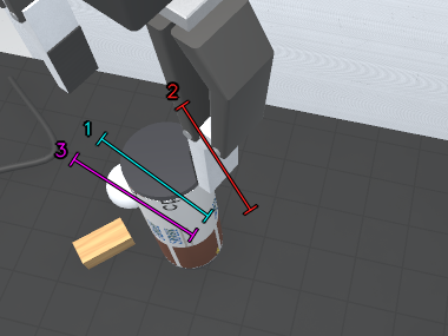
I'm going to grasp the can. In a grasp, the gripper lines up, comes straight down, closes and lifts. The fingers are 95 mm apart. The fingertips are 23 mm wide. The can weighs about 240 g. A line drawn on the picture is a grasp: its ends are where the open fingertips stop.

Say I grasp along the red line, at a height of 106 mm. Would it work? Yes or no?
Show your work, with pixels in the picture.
Open fingertips: (182, 105) and (250, 210)
Way in: clear.
The fingers overlap it by 28 mm from their tips.
They only catch its edge, so the first finger pushes it aside.
Answer: No
